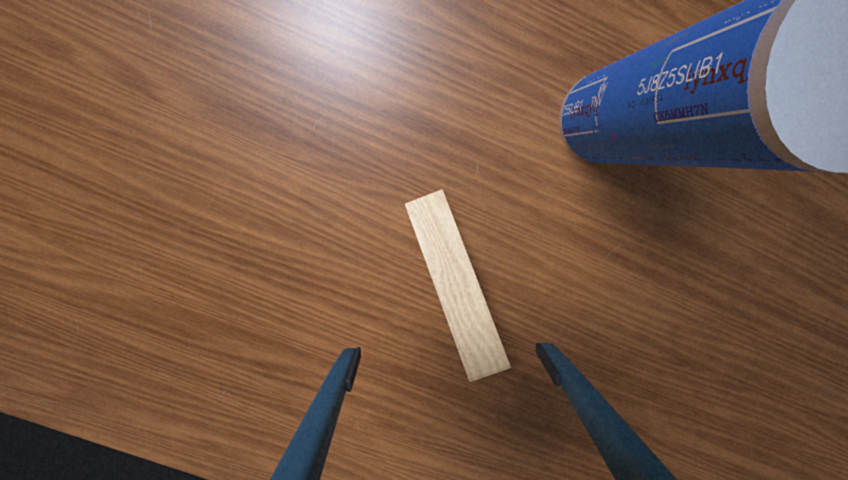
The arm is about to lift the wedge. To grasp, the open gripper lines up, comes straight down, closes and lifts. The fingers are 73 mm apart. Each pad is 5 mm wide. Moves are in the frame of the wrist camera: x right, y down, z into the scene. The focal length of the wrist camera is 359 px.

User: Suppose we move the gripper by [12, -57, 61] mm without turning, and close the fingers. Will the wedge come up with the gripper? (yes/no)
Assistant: no
